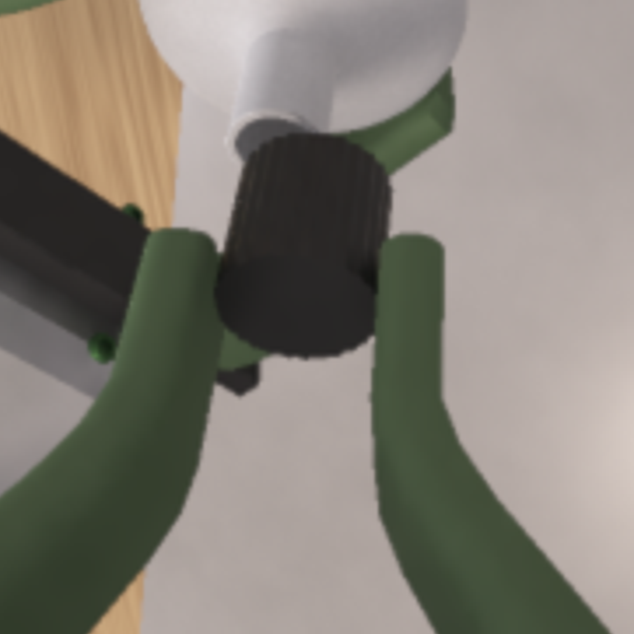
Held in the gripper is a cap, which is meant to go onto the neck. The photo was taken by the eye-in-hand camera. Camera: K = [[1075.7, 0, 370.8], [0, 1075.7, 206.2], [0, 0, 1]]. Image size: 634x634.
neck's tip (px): [276, 148]
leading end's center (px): [316, 188]
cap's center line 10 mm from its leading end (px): [305, 258]
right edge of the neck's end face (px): [325, 156]
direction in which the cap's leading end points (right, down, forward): [0.08, -0.72, 0.69]
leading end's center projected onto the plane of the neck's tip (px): [323, 139]
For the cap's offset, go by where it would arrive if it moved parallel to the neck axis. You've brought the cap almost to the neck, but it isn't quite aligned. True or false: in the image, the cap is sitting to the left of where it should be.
False
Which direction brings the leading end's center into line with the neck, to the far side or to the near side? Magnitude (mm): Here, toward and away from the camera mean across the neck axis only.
2.5 mm to the far side
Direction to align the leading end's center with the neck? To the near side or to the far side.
far side
